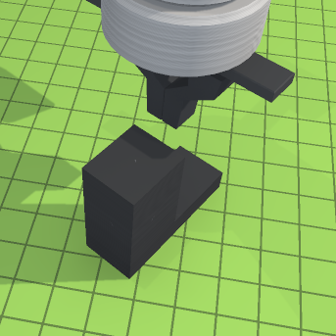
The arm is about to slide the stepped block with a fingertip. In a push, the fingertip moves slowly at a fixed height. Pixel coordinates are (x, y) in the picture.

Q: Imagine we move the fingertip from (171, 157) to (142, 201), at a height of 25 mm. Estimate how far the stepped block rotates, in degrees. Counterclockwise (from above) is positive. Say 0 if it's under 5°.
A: 0
